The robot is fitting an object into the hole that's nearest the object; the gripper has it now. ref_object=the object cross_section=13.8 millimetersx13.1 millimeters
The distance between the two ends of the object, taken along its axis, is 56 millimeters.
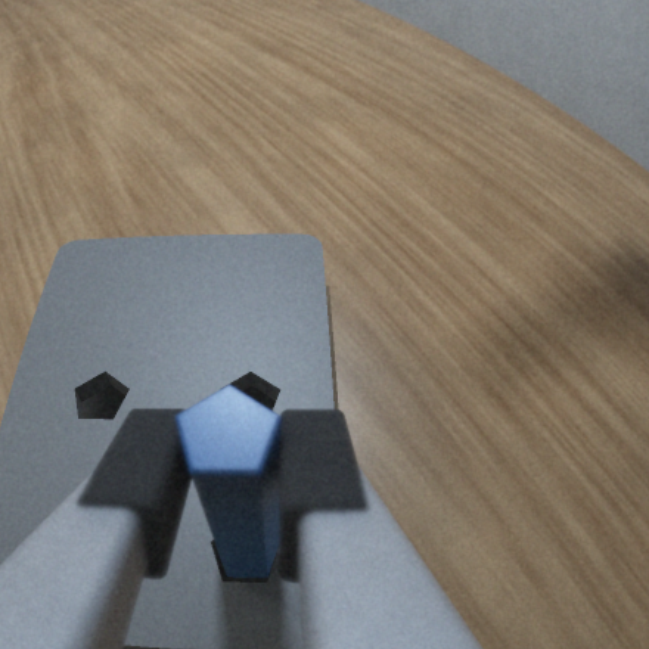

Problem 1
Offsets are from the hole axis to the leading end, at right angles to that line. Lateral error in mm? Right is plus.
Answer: 0.6 mm

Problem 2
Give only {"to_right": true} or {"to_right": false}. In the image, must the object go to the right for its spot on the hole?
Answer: {"to_right": false}
